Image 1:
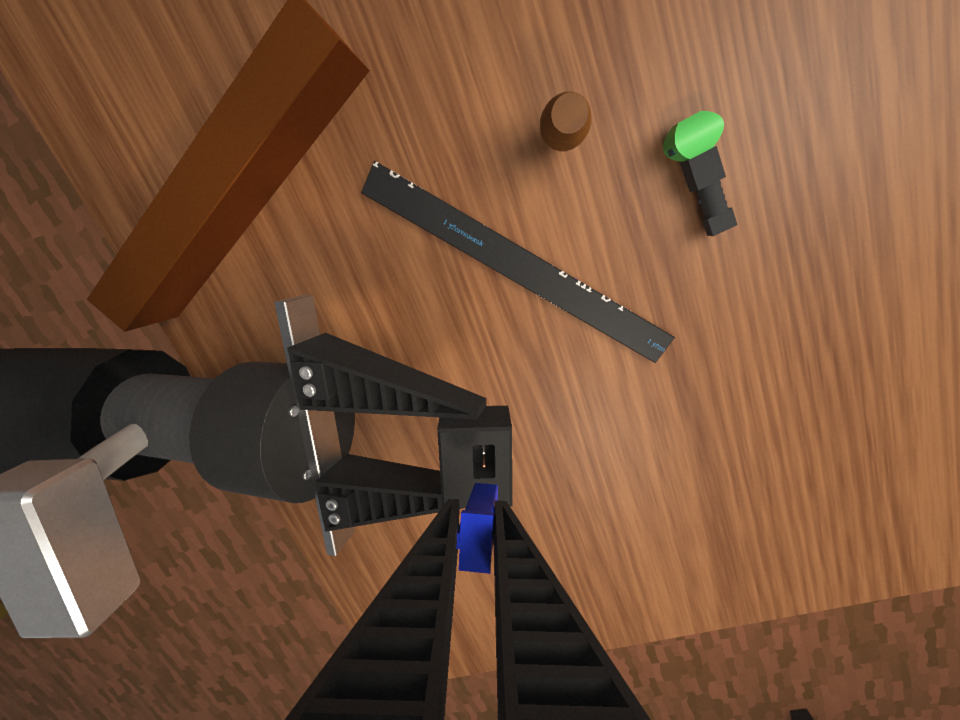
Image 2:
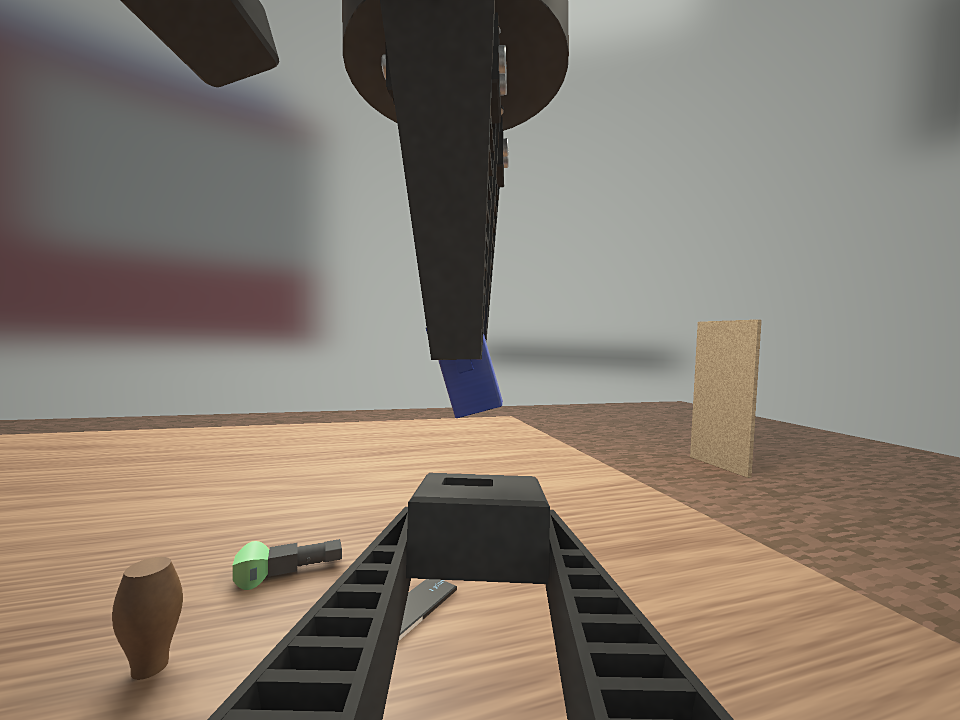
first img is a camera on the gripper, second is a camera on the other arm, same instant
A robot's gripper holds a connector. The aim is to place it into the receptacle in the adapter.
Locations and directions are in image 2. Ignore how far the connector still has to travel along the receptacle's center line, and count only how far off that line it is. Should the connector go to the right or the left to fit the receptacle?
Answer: It should go to the left.

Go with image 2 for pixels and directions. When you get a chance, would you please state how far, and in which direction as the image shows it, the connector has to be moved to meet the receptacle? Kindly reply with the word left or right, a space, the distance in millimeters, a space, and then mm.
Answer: left 3 mm

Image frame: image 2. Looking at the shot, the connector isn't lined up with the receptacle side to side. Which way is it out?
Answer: Right

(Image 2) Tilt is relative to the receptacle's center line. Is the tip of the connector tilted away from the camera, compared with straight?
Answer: Yes

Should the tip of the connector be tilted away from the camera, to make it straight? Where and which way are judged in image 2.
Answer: No

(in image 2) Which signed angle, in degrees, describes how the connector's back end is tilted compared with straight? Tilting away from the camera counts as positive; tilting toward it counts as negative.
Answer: -6.1°

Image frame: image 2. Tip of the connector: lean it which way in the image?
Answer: Left

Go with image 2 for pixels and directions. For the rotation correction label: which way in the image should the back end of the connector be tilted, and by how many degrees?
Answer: Right, 17.6°
